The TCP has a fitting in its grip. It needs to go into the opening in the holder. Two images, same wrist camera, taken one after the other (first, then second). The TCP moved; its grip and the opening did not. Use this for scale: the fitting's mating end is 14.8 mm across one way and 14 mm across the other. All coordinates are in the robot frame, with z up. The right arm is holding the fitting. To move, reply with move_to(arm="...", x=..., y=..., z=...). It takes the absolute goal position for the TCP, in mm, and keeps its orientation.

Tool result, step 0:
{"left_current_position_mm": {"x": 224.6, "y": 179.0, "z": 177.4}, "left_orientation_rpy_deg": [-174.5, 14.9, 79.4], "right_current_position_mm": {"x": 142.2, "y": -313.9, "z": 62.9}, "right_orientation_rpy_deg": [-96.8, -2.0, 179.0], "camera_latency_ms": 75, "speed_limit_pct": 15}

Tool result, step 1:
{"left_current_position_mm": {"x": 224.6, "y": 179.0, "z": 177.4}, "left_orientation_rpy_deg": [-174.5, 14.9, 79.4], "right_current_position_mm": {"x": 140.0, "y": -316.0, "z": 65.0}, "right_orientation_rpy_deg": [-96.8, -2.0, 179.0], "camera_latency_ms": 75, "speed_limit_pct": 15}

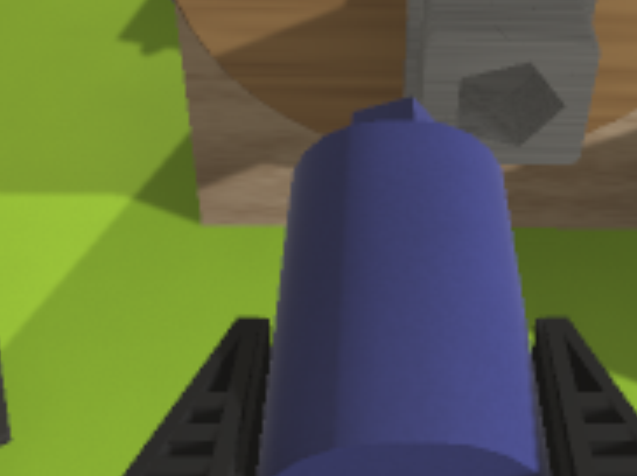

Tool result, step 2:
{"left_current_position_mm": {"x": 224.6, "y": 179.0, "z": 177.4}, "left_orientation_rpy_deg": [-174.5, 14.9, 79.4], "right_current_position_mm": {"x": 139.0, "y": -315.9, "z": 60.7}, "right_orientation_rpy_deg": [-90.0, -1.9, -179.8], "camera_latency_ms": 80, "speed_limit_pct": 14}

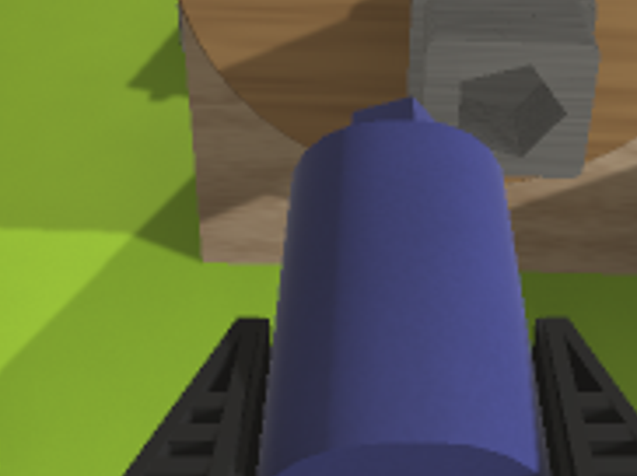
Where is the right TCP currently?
{"x": 139.0, "y": -315.9, "z": 60.7}
